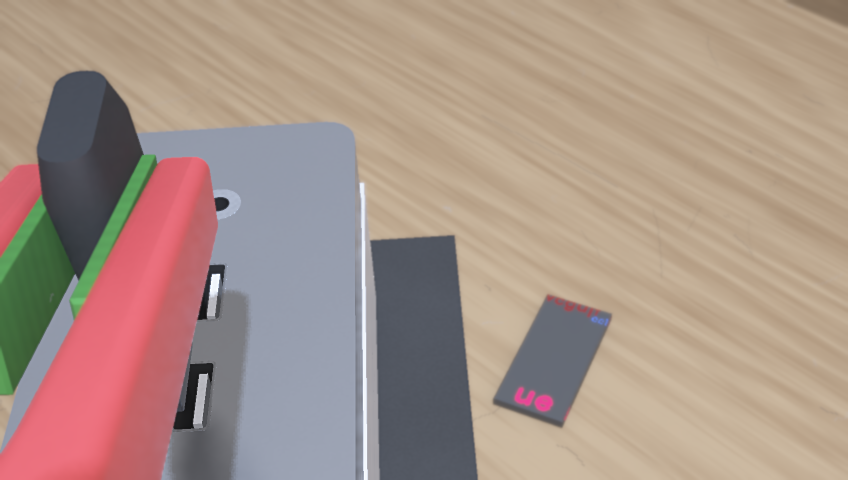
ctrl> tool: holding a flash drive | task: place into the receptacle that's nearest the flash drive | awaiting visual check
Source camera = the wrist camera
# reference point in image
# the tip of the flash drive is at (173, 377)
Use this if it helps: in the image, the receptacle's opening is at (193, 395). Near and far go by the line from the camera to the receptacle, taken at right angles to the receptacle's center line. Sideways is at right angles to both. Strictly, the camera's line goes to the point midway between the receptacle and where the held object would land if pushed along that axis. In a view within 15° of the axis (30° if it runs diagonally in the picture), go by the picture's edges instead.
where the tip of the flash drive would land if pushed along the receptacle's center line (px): (184, 412)
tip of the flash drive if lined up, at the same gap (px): (183, 360)
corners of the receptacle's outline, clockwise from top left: (181, 364), (213, 362), (206, 427), (172, 430)
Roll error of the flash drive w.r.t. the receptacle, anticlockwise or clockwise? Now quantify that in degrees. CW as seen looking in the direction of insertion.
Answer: 1° clockwise
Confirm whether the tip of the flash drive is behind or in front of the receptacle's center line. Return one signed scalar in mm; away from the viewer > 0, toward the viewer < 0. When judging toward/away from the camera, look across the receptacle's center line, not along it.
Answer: -2.6
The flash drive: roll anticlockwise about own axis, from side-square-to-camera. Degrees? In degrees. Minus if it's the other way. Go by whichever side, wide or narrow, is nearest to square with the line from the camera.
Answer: -24
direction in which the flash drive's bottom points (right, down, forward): [0.04, 0.64, 0.77]
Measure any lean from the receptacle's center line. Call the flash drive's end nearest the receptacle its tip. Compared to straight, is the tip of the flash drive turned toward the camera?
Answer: No
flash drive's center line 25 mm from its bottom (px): (132, 271)
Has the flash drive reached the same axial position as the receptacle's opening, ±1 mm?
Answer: no
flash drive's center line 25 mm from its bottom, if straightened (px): (135, 258)
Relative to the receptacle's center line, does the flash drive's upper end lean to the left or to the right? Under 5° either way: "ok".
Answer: ok
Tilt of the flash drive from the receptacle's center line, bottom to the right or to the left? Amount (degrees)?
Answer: 2° right
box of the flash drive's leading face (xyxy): [153, 343, 193, 413]
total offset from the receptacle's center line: 3.3 mm
